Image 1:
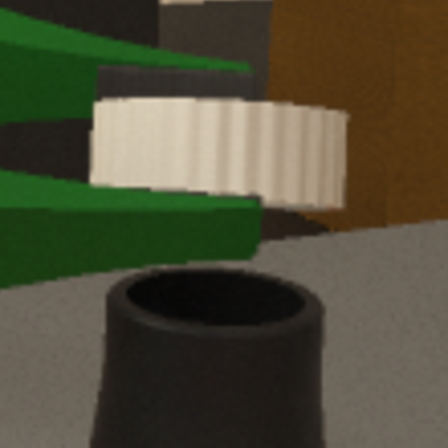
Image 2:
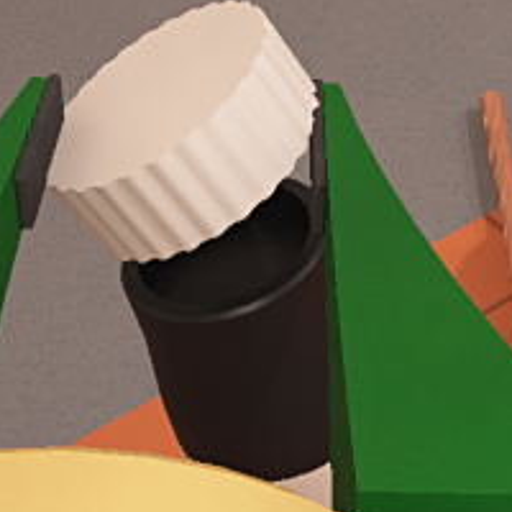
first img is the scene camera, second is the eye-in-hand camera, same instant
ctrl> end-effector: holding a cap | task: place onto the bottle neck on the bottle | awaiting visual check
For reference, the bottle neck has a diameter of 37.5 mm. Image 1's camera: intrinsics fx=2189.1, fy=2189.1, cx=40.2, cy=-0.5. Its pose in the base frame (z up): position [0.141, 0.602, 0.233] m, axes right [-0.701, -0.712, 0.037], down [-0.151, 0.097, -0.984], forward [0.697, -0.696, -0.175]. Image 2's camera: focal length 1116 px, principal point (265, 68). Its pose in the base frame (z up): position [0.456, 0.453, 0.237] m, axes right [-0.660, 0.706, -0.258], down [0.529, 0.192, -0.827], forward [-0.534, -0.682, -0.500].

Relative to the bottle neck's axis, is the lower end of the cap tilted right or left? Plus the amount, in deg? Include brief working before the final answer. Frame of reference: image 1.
Lower end at (216, 202)
10 mm back along its center line: (218, 143)
If it were straight, that would be at (219, 145)
The difference has a component of 0.7 px left
At about 5.93 px/mm, that's 0.7 / 5.93 = 0.1 mm
Its tail end leans asin(0.1 / 10) = 1° that way, so its lower end points right
Answer: 1 deg right
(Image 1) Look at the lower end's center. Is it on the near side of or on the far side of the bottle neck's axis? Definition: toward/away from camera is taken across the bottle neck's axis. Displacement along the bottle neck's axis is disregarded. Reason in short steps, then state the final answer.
Image 1: lower end at (216, 202), bottle neck at (215, 297)
Image 2: lower end at (206, 160), bottle neck at (223, 239)
Let g be the gap along the axis, d the offset away from image 1's camera, and s the offset to the right in image 1
s ≈ -0.8 mm
In image 1 it looks 15.9 mm out along the axis: 0.95 g + 0.3 d = 15.9
In image 2 it looks 1.9 mm across the axis (right is positive): -0.95 d + 0.3 s = 1.9
Solving: g = 17.4 mm, d = -2.3 mm
Answer: near side
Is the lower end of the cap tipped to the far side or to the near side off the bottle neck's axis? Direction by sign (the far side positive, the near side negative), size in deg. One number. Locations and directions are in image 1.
-17
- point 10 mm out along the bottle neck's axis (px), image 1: (218, 241)
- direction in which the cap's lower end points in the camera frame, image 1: [-0.05, 0.99, -0.12]
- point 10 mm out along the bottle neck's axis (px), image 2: (206, 194)
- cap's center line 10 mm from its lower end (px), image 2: (171, 116)
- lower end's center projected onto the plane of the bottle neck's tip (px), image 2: (235, 240)
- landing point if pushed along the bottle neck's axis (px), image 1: (210, 301)
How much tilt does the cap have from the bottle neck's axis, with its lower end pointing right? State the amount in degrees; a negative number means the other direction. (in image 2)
16
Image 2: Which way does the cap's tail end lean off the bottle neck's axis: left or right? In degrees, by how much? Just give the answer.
16 deg left
